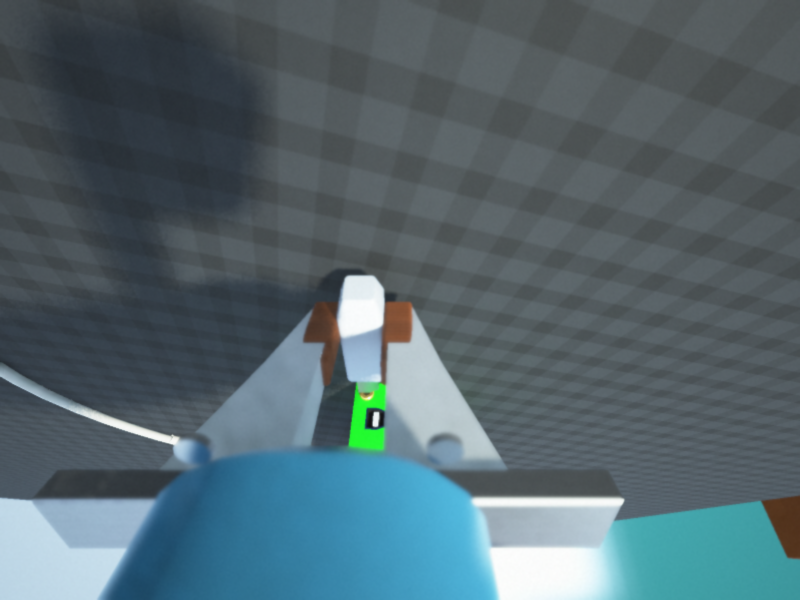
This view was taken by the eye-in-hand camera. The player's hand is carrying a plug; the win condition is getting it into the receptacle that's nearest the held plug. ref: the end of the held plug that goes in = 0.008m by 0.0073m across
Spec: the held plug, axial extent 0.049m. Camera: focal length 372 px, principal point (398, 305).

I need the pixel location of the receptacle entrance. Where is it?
(375, 418)
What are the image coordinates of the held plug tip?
(369, 382)
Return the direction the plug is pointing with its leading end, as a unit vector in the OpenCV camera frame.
[0.00, 0.68, 0.73]
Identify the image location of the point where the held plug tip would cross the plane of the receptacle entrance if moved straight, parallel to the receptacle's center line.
(375, 418)
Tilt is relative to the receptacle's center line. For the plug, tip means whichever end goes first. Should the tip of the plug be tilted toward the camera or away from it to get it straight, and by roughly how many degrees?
Away from the camera, 7°
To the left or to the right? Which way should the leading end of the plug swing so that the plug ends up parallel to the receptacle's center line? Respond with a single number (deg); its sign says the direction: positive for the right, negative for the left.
2
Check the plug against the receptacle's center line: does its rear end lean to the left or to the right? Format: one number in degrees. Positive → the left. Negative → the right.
-2
